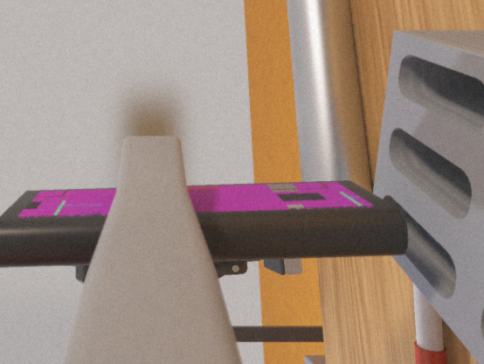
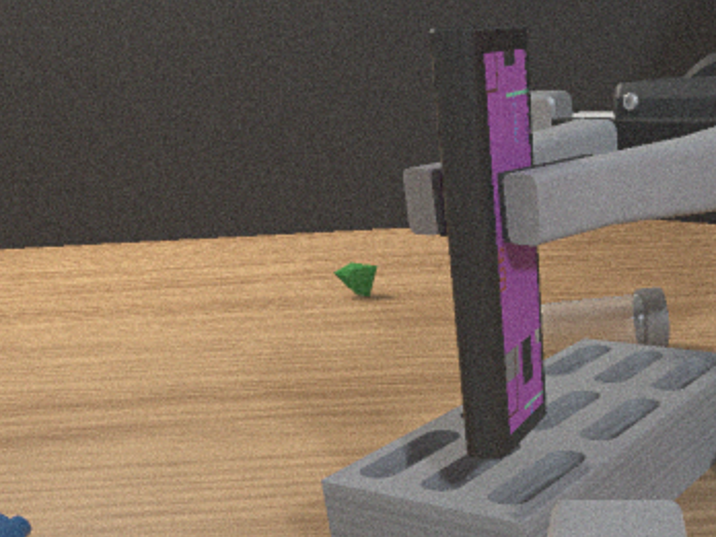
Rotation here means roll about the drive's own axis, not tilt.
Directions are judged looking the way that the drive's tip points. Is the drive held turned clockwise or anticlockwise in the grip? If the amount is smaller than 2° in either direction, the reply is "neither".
Anticlockwise
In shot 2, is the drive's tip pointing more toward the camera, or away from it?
Away
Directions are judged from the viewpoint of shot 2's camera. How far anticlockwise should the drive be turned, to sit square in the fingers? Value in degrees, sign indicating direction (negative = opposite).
-20
